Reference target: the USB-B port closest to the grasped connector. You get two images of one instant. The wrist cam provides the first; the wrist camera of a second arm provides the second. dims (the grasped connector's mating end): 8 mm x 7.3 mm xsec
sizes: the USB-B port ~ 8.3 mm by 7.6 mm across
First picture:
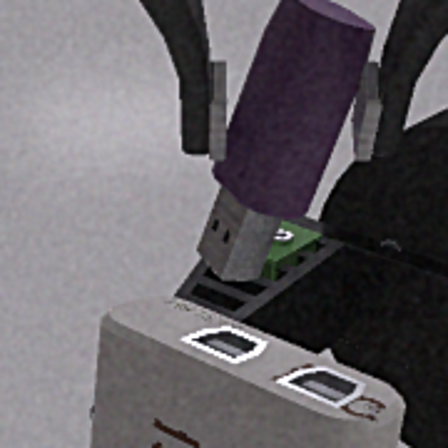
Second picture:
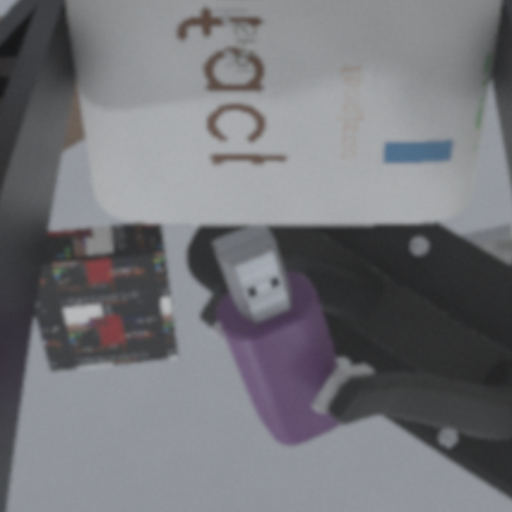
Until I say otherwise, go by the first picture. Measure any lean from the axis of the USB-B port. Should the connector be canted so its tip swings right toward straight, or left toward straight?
Right
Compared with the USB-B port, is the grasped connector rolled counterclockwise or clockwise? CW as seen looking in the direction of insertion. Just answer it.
clockwise
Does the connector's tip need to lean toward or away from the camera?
It needs to lean toward the camera.
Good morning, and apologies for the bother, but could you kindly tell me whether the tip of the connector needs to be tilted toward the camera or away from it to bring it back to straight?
Toward
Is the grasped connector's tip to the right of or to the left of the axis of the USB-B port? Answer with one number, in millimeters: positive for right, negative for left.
-1
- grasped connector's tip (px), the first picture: (228, 267)
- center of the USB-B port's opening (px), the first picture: (228, 343)
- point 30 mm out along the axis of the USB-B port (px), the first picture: (253, 146)
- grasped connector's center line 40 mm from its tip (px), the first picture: (329, 11)
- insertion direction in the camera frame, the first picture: [-0.11, 0.95, 0.30]
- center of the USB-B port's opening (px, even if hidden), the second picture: (255, 184)
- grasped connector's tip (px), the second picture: (245, 243)
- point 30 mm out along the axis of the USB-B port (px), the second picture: (259, 326)
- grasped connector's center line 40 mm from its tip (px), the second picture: (305, 414)
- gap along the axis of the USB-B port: 11 mm
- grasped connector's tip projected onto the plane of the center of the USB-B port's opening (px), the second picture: (243, 184)
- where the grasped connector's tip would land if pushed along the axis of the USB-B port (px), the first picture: (219, 339)
